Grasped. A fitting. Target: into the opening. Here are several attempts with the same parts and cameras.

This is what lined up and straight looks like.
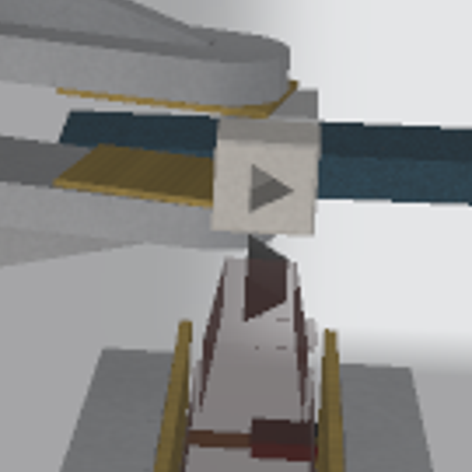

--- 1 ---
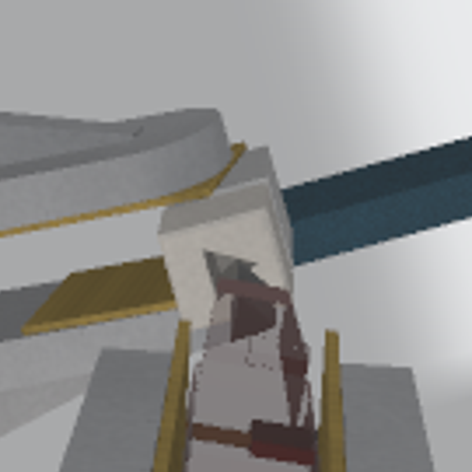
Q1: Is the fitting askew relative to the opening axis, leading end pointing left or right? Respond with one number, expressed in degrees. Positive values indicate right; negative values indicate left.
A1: -1.0

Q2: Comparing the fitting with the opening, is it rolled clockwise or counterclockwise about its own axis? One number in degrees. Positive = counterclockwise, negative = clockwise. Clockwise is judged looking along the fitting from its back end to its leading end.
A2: -25.7

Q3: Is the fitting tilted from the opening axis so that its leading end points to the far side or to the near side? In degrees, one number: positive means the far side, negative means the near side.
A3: 2.6

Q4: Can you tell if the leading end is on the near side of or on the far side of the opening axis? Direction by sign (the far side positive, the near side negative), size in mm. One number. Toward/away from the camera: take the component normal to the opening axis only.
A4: 0.1
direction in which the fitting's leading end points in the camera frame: [0.00, -0.11, 0.99]

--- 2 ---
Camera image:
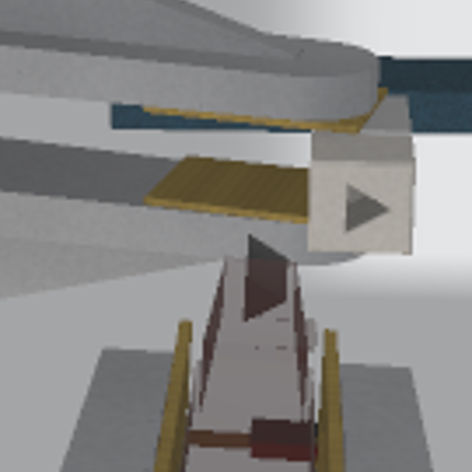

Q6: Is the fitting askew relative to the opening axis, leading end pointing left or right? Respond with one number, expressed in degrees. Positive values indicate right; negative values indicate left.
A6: -1.0

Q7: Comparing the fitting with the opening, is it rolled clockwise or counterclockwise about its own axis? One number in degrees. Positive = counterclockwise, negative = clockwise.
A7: -2.0

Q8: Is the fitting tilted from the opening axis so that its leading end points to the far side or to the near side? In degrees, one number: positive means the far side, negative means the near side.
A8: 2.2

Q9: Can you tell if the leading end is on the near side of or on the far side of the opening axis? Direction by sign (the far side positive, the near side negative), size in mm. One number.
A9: -1.4
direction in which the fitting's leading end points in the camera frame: [0.03, -0.18, 0.98]

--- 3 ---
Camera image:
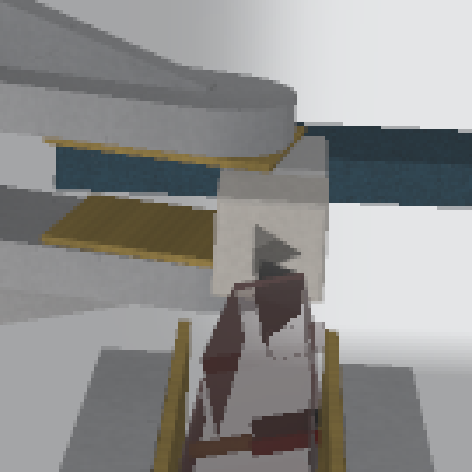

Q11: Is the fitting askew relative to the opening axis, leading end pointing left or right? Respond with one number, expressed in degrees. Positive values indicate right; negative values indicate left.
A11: 2.3

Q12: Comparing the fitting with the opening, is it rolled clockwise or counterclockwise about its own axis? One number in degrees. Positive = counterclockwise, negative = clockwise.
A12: 14.1

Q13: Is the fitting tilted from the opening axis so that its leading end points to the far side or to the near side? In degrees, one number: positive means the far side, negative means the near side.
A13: 3.1

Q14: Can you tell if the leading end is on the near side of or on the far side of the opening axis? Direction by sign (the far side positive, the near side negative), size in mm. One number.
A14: 0.8
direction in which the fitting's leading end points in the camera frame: [0.07, -0.12, 0.99]

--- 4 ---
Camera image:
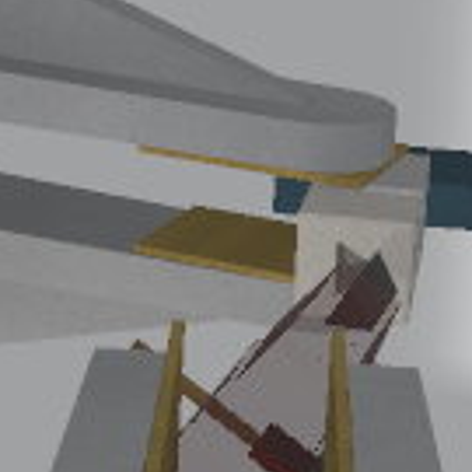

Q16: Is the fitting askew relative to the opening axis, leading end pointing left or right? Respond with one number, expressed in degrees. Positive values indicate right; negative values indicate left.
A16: 7.6

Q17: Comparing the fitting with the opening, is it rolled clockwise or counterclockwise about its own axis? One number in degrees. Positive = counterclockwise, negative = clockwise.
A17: -30.0
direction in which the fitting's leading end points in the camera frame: [0.29, -0.14, 0.95]

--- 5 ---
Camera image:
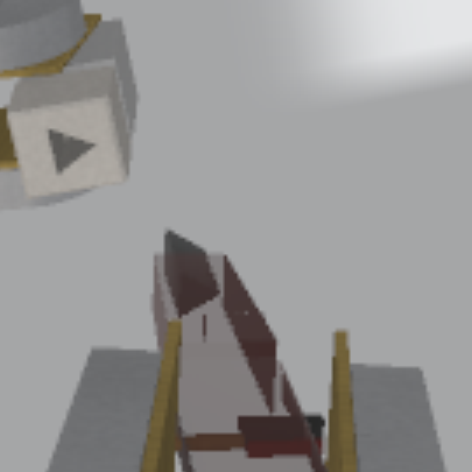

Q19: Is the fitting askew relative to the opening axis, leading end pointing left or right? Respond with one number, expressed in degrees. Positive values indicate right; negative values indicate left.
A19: -7.6

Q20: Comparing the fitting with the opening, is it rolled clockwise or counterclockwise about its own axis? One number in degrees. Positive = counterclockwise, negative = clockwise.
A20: -13.2

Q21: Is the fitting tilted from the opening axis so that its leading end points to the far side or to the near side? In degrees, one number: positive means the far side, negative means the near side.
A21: 7.8
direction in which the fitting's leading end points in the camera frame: [-0.16, -0.20, 0.97]

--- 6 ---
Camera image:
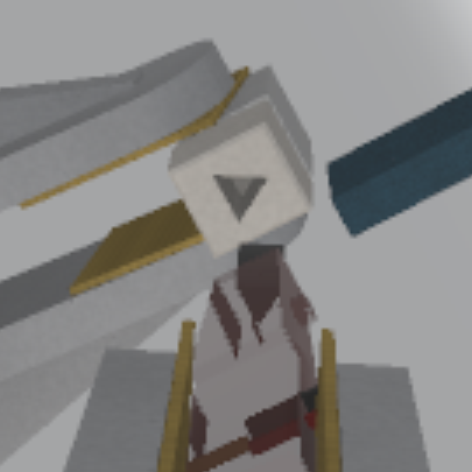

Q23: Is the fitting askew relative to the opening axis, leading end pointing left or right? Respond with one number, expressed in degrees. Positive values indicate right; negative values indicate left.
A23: 0.0

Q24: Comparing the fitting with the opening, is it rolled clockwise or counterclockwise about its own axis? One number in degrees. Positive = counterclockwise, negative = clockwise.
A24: -0.5

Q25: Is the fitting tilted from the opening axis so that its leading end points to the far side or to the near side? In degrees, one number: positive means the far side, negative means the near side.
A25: 0.0

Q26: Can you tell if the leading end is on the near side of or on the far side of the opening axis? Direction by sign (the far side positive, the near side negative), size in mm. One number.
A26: 3.5
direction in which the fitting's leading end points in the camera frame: [0.03, -0.18, 0.98]

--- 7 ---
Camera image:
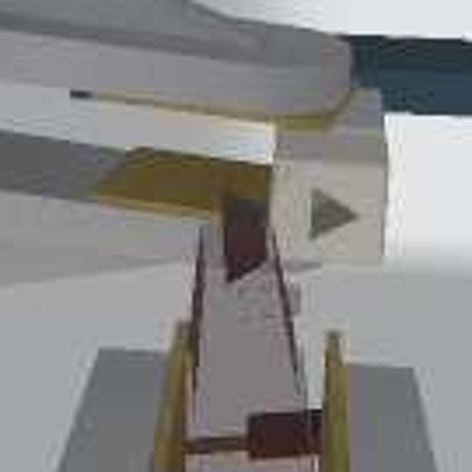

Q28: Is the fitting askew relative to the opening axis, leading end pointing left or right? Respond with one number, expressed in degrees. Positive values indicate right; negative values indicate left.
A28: -3.7

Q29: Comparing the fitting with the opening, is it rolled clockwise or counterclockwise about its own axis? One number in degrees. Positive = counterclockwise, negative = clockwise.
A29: 7.1

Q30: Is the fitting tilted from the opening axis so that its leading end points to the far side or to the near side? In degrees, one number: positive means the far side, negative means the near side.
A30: -4.2

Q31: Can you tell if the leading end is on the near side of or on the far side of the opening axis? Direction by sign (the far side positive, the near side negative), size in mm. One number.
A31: -0.4
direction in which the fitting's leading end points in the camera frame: [-0.02, -0.30, 0.95]
